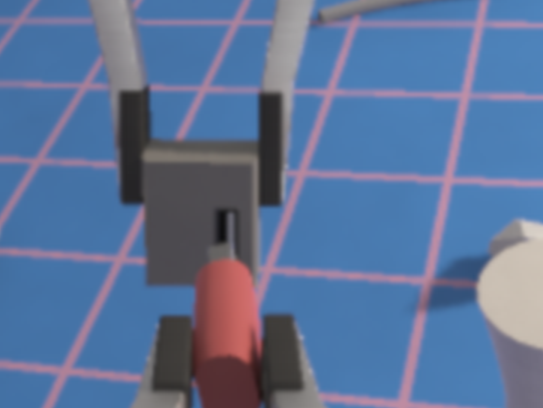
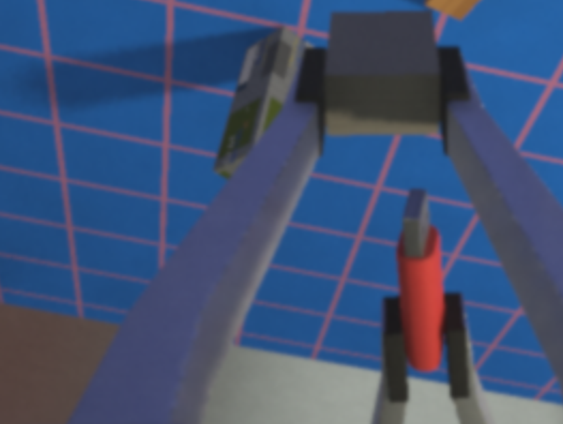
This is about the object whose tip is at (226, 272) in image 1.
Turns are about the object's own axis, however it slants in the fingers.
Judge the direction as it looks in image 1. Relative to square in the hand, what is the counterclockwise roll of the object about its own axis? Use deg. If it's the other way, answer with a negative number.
12
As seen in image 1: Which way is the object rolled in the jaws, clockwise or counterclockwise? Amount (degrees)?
12 degrees counterclockwise
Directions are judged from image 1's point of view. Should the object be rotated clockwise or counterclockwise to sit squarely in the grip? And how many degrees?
12 degrees clockwise
